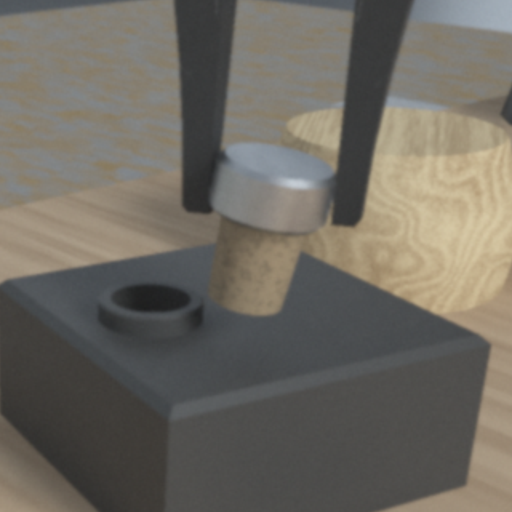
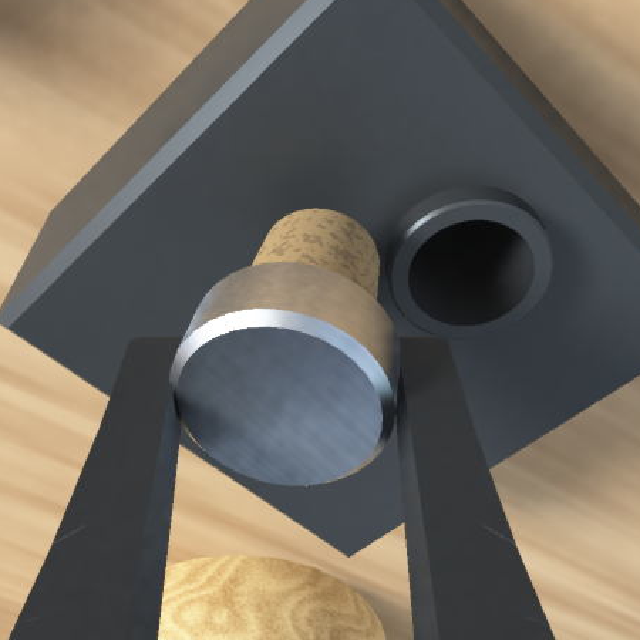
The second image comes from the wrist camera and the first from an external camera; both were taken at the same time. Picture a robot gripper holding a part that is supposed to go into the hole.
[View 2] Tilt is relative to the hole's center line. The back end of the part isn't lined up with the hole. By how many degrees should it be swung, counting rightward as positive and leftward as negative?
+9°

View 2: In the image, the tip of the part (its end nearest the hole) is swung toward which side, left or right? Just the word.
right

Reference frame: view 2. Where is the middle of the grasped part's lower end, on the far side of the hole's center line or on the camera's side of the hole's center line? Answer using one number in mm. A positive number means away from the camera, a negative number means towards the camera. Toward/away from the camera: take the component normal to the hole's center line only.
-8

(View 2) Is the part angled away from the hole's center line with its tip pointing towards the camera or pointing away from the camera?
Away

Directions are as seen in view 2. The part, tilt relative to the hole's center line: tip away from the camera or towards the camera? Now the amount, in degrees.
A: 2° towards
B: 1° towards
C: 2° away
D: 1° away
C
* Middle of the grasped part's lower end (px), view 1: [244, 298]
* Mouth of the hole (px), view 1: [150, 298]
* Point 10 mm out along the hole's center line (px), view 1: [152, 246]
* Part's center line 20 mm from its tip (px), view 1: [272, 189]
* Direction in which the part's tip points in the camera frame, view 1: [-0.14, 0.86, 0.49]
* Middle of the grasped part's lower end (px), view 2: [320, 261]
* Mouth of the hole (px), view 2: [471, 275]
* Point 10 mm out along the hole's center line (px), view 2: [486, 326]
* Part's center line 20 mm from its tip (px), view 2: [288, 375]
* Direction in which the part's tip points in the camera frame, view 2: [0.16, -0.55, 0.82]
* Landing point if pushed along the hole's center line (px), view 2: [319, 244]
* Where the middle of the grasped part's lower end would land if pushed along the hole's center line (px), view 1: [243, 317]

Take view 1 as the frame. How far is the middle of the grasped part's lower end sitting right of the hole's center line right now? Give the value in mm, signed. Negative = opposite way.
17

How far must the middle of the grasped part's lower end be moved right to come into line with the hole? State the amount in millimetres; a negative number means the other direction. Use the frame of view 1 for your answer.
-17
